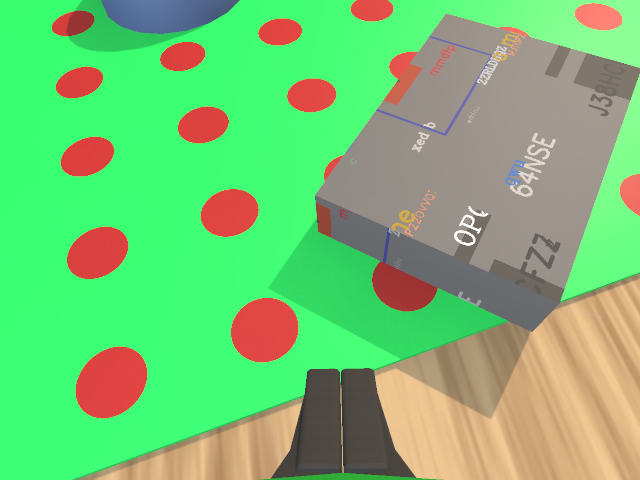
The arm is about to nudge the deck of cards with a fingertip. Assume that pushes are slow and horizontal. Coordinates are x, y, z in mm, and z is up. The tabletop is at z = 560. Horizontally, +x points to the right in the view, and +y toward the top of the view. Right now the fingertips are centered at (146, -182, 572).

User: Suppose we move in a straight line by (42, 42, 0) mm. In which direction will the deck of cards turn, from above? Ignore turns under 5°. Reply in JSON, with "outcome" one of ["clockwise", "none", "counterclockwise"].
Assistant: {"outcome": "counterclockwise"}

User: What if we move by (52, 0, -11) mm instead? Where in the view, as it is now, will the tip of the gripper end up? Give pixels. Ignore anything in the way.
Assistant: (569, 412)
